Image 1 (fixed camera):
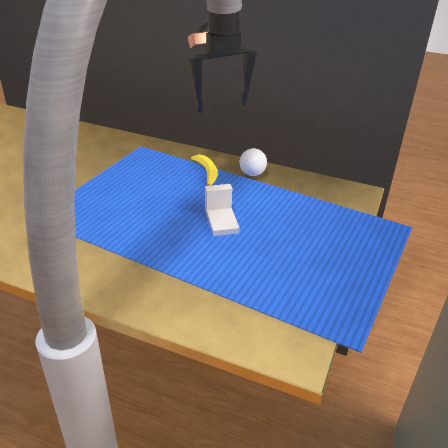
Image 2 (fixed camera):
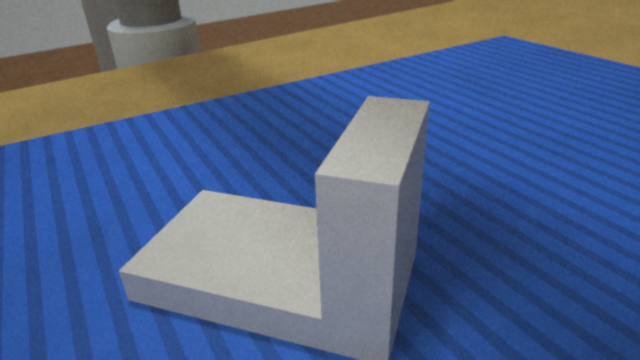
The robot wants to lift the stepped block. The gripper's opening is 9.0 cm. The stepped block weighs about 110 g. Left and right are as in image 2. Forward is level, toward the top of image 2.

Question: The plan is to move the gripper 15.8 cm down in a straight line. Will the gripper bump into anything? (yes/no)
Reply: no
